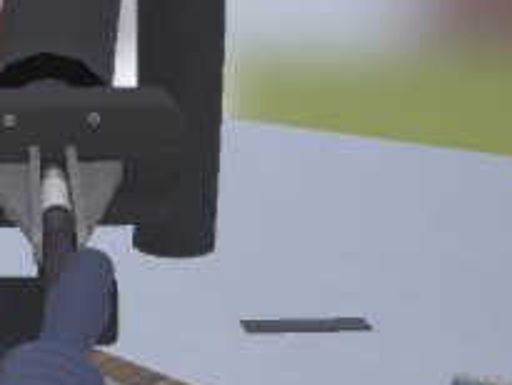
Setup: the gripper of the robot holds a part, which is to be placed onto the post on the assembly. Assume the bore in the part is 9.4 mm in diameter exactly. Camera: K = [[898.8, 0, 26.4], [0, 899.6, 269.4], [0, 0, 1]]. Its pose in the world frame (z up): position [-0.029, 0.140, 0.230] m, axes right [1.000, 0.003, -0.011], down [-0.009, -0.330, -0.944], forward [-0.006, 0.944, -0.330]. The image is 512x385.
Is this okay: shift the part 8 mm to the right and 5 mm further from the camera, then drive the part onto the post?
Not yet. That move goes the wrong way. Swing the part's back end 10.8° to the right, pivoting on its leading end. Move the part 8 mm to the left and 5 mm further from the camera. Then push it straight on.

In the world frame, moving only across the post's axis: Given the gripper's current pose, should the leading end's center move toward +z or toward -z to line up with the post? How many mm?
-z, 6 mm

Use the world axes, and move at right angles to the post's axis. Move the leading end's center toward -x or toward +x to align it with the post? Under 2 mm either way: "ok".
-x

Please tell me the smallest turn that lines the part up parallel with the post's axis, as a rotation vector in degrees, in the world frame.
[-2, 0, 11]

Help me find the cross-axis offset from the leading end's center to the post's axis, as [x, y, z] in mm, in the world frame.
[-7.2, 0.1, -5.6]

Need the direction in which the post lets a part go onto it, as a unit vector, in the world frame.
[0.00, 1.00, 0.02]

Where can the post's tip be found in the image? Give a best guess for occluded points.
[63, 284]

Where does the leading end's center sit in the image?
[90, 270]

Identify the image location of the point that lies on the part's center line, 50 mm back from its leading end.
[61, 355]

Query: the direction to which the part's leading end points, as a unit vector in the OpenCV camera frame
[0.19, -0.37, 0.91]

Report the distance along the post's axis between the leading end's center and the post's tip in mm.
3 mm

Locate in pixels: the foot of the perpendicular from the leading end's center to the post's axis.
[63, 289]

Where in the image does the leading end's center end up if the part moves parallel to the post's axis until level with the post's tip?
[89, 265]
